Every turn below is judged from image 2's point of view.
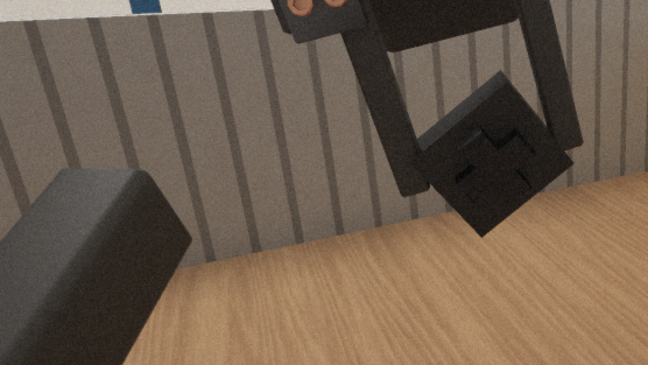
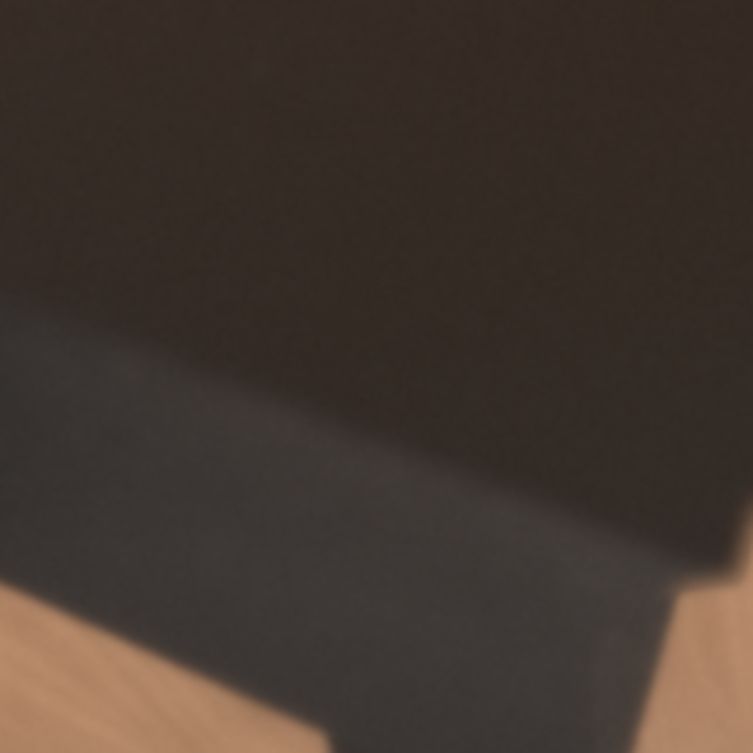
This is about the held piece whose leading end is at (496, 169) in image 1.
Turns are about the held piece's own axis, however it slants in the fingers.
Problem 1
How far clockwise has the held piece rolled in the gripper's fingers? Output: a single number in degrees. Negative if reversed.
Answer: 24
